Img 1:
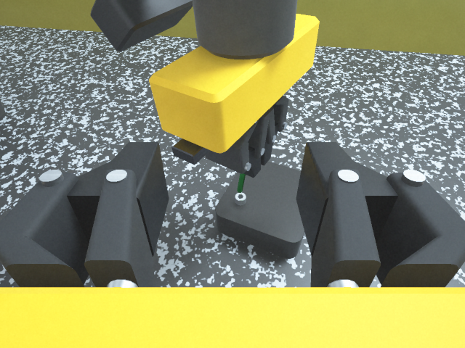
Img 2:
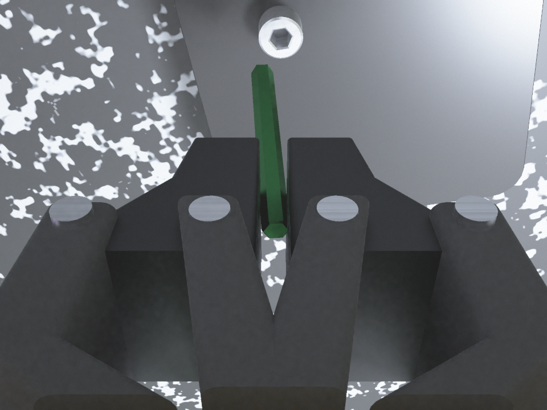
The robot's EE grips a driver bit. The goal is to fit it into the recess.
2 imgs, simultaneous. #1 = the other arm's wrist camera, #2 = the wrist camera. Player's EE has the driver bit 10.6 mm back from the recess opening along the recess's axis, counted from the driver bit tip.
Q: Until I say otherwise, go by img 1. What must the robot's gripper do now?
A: Tilt the driver bit's rear end 7 deg left, pivoting on its tip. Roll it 10 deg counterclockwise, as seen from its rear end. Move the driver bit 1 mm right and 4 mm to the far side. Then slide it straight in.
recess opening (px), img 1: [240, 196]
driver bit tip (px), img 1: [239, 191]
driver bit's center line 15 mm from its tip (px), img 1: [242, 177]
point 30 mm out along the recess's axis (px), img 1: [240, 168]
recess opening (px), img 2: [280, 39]
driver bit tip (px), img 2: [262, 72]
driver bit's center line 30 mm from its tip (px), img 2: [272, 186]
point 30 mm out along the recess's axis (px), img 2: [285, 121]
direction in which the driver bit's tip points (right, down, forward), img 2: [-0.06, -0.72, 0.69]
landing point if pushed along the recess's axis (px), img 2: [262, 46]
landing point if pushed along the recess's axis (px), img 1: [239, 200]

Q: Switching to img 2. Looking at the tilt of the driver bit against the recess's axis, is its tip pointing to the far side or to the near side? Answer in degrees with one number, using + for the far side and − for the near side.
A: -6

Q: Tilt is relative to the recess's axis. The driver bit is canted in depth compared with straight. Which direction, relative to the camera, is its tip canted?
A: Toward the camera

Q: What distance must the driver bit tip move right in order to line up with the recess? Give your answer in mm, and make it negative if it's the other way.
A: 4
